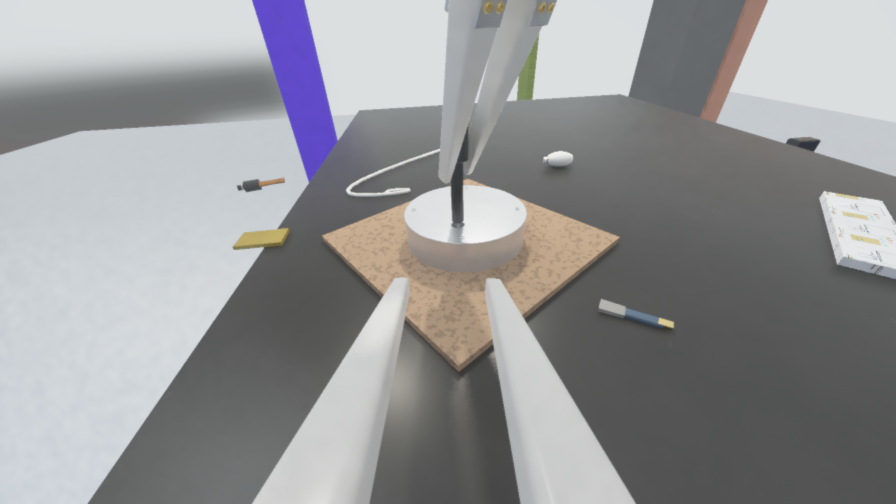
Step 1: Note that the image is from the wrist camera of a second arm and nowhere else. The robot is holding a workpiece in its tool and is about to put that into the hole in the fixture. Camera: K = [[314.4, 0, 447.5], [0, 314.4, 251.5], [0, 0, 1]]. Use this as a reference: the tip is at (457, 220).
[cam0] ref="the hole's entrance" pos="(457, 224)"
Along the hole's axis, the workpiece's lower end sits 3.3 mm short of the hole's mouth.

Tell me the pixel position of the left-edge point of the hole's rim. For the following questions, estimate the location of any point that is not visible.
(451, 224)

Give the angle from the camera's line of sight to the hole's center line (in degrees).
60°

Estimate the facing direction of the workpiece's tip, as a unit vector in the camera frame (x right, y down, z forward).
[0.04, 0.82, 0.58]

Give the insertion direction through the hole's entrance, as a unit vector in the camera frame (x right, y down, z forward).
[0.04, 0.82, 0.58]

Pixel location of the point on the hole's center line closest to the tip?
(457, 220)
